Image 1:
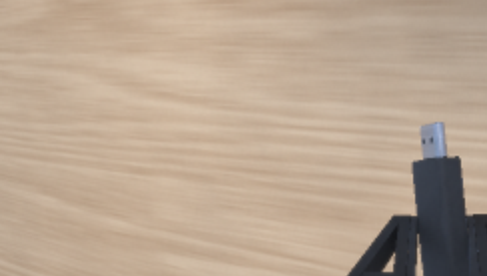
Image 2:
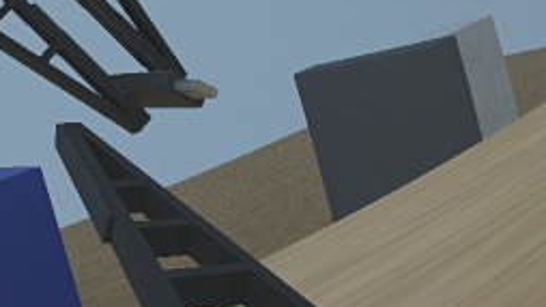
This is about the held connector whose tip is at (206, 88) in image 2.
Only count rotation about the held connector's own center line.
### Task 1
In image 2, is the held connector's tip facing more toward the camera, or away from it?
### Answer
Toward
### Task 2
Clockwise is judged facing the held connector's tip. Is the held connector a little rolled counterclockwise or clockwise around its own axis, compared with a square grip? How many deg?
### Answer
Counterclockwise, 25.8 deg
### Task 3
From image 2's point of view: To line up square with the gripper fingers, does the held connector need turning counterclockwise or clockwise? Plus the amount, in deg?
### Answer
Clockwise, 25.8 deg
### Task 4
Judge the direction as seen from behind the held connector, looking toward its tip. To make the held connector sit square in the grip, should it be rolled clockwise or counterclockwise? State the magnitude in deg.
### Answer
Counterclockwise, 25.8 deg
